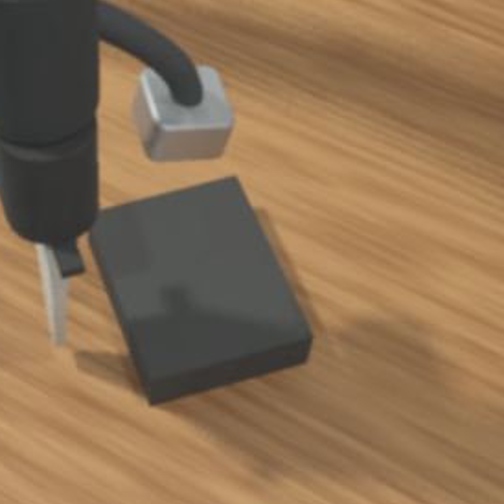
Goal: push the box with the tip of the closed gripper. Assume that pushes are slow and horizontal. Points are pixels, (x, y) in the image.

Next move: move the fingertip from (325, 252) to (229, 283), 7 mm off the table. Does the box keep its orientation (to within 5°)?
Yes
